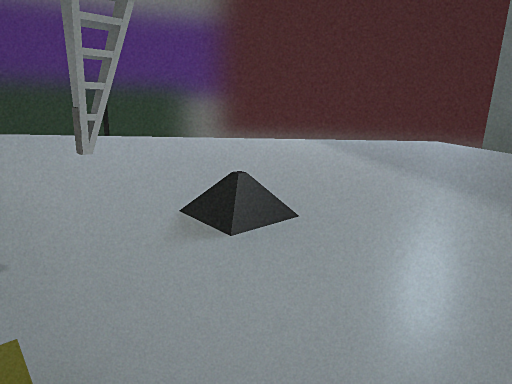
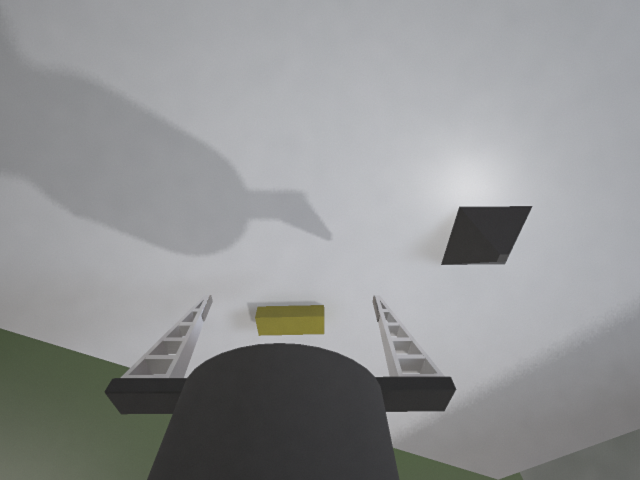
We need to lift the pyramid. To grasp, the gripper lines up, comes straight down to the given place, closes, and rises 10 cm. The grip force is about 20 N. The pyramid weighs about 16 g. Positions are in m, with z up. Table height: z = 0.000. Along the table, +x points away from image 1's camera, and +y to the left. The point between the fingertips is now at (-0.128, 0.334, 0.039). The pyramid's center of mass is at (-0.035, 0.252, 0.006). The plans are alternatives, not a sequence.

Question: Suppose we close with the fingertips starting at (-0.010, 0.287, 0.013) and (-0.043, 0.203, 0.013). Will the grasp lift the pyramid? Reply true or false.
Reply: false

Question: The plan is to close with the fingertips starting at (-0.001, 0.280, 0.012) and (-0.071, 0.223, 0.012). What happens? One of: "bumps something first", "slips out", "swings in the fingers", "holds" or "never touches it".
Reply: slips out
